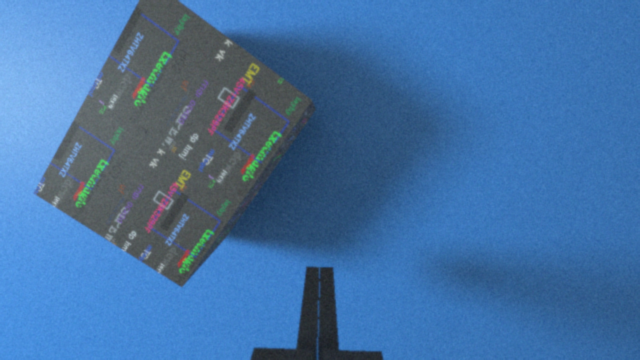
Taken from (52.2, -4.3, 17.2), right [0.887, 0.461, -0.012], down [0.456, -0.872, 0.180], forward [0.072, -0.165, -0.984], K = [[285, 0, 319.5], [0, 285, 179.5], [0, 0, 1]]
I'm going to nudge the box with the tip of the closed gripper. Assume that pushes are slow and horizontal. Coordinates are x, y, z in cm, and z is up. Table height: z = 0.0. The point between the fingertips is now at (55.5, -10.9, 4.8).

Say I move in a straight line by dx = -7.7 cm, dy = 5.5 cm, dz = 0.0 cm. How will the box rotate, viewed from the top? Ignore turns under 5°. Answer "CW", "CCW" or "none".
CCW

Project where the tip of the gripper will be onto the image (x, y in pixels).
(216, 104)

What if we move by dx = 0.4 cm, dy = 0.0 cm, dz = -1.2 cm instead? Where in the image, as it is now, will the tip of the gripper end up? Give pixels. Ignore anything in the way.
(326, 277)

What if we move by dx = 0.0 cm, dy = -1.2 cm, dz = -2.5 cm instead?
(310, 279)

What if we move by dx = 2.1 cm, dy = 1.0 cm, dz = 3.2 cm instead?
(382, 337)
